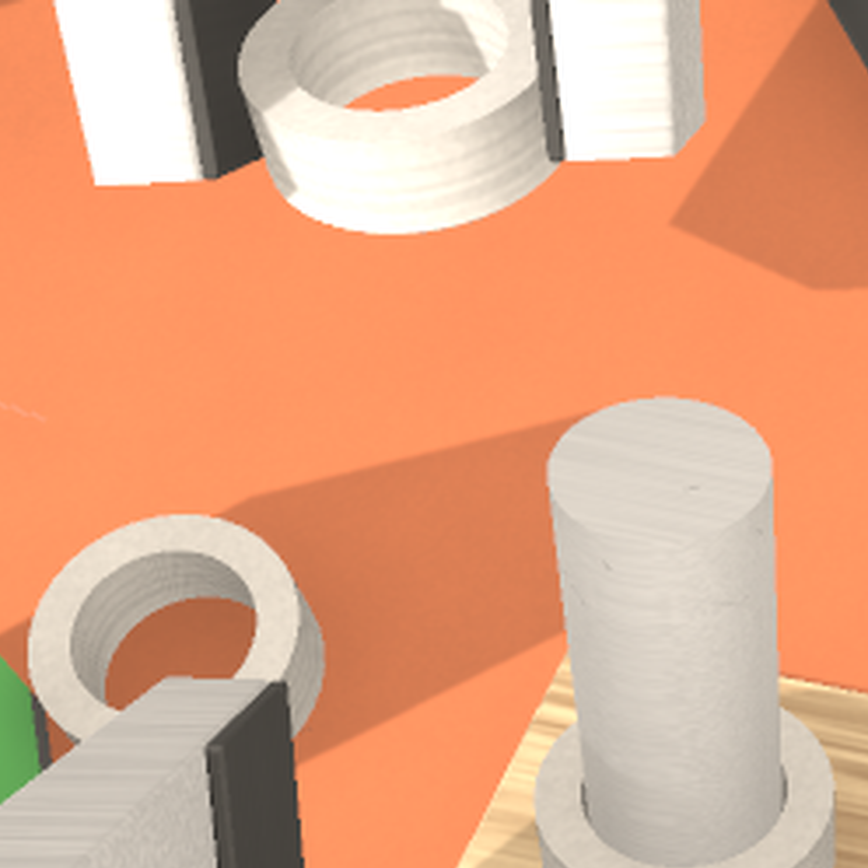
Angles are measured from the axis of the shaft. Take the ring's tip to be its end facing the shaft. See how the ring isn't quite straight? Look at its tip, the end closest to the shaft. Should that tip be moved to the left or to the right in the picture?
Left
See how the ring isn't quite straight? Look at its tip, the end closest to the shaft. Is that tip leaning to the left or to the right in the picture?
Right
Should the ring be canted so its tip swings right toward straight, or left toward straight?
Left
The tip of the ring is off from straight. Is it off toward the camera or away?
away
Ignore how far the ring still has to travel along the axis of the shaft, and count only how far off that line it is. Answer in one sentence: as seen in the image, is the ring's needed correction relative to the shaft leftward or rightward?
Its needed correction is rightward.
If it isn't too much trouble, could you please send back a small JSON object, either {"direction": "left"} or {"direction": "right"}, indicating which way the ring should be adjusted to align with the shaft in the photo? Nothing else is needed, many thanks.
{"direction": "right"}
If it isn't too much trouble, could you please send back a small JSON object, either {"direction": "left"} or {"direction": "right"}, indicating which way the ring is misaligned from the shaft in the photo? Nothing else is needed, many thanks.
{"direction": "left"}
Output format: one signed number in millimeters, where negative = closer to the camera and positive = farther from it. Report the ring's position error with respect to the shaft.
36.4
